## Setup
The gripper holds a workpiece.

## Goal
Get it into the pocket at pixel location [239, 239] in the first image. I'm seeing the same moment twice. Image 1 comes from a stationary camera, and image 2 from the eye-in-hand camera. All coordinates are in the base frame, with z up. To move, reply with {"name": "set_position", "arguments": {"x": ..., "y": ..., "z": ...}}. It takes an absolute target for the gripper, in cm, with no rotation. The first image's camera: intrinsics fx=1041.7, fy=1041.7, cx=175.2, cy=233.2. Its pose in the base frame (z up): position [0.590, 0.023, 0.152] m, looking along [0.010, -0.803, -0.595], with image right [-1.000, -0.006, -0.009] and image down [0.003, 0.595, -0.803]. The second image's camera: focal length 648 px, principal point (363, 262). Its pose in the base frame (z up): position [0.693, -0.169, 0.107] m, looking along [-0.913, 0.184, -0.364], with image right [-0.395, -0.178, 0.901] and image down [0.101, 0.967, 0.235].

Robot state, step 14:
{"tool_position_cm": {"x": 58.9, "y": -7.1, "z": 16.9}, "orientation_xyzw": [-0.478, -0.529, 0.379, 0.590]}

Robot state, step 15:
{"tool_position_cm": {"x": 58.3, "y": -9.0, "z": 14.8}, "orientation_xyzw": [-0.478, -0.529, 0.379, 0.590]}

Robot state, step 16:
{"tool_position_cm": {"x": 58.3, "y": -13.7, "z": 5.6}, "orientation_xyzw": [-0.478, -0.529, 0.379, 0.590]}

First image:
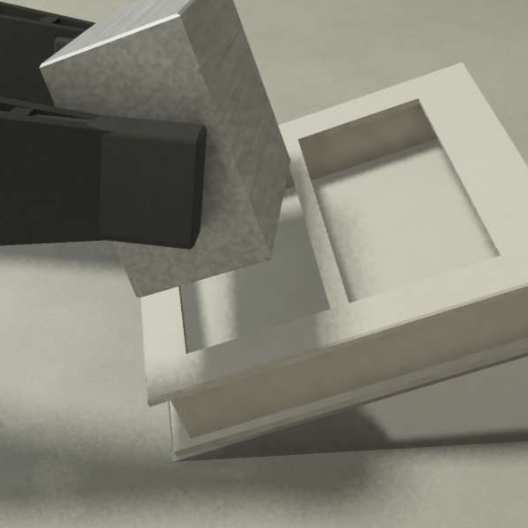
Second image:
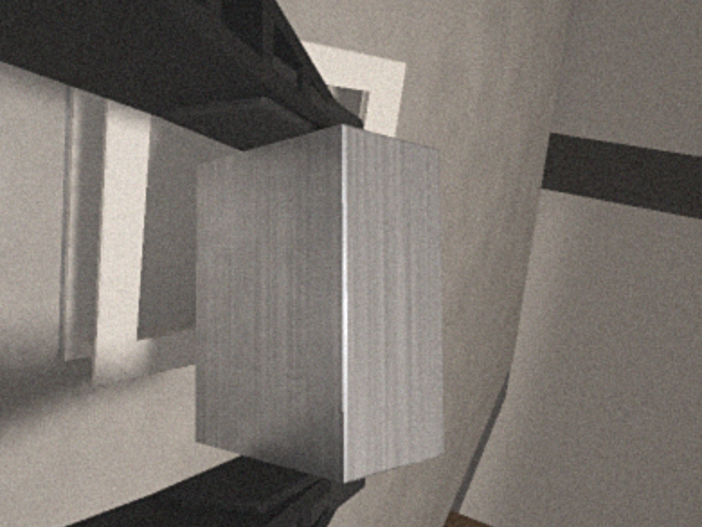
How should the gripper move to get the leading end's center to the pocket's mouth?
{"name": "set_position", "arguments": {"x": 57.9, "y": -15.3, "z": 4.0}}
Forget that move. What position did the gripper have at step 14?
{"x": 58.9, "y": -7.1, "z": 16.9}
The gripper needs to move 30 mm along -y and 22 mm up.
{"name": "set_position", "arguments": {"x": 58.3, "y": -16.7, "z": 7.8}}
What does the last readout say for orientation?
[-0.478, -0.529, 0.379, 0.590]
